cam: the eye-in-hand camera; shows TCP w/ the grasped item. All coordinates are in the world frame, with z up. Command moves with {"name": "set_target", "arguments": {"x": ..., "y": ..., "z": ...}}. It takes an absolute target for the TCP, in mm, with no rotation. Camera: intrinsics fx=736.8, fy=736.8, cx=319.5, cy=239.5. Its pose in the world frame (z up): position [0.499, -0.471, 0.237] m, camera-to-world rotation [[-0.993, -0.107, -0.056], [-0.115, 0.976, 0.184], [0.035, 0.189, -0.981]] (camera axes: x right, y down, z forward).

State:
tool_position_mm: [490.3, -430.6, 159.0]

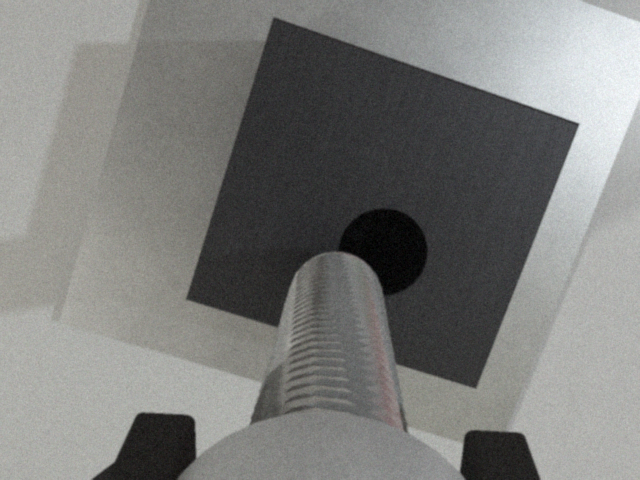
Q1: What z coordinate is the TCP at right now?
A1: 159.0
